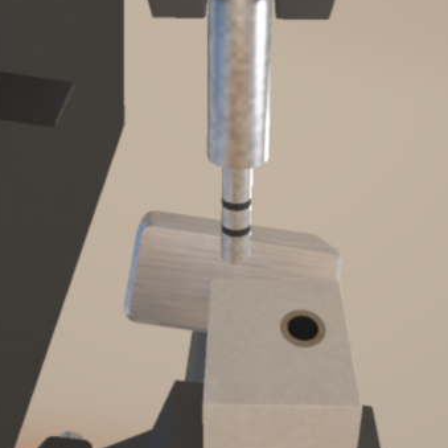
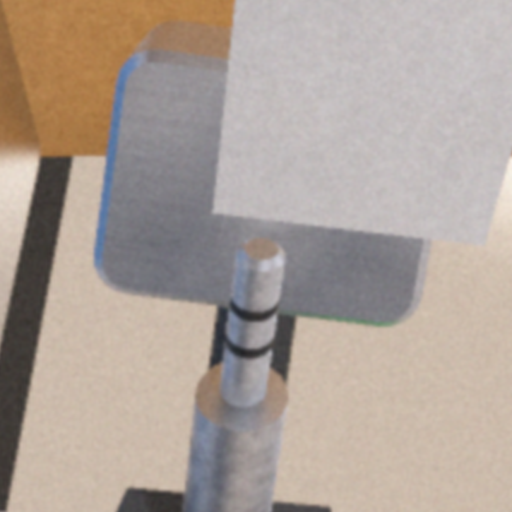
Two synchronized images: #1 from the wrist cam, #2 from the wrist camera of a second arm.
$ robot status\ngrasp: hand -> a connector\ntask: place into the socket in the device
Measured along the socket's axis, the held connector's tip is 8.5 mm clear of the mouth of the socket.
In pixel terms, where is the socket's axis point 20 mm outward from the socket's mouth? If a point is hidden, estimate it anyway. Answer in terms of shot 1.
(312, 199)

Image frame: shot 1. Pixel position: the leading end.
(235, 259)

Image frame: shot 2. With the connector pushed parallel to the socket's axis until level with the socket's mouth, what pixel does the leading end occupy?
(273, 162)

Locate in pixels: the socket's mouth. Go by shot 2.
(399, 150)

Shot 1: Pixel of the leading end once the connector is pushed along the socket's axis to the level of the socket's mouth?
(234, 309)

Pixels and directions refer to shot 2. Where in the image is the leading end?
(261, 249)

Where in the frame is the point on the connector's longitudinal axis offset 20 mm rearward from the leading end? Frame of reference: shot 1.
(238, 107)

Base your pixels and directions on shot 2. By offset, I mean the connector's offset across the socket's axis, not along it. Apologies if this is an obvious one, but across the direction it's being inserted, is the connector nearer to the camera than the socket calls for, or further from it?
nearer

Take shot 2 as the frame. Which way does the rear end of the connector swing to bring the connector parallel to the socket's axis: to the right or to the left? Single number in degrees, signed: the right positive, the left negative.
-1.0

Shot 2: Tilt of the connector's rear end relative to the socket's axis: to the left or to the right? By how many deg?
1.0 deg right

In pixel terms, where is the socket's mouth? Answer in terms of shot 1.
(302, 328)

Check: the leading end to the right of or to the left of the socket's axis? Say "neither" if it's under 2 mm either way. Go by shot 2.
left

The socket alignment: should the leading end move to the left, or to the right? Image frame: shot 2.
right

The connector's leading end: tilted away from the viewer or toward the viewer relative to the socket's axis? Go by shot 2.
away

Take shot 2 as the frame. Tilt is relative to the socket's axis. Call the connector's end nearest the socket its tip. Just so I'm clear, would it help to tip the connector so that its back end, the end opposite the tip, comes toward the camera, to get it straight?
No

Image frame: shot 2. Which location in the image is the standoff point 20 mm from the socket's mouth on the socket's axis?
(358, 335)

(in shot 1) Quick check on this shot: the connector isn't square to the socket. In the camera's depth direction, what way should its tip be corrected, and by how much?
Away from the camera, 8.7°

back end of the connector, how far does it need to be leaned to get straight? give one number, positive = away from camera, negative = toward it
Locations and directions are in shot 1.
-8.7°
